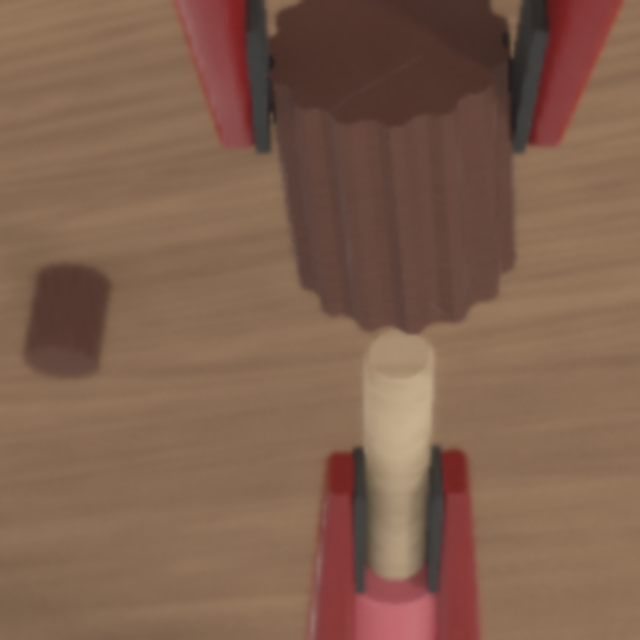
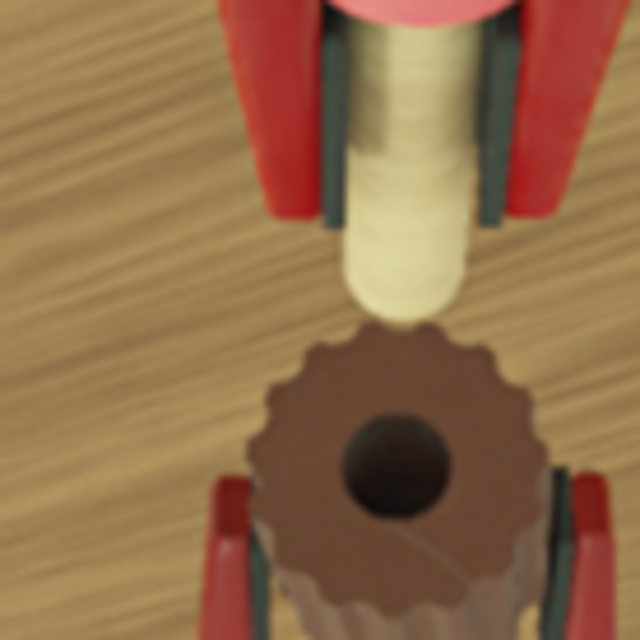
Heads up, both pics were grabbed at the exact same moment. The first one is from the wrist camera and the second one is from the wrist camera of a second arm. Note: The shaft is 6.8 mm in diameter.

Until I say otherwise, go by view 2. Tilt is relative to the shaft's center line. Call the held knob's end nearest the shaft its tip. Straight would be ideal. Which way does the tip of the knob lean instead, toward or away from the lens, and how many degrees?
Toward the lens, 7°
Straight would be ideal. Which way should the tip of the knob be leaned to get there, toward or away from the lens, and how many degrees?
Away from the lens, 7°
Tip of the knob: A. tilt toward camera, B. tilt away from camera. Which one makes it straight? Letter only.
B
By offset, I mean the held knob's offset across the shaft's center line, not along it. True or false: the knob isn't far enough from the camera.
True
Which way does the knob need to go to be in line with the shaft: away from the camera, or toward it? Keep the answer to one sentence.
It needs to go away from the camera.
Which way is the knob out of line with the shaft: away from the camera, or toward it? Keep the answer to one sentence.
It is out of line toward the camera.
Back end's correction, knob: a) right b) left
b
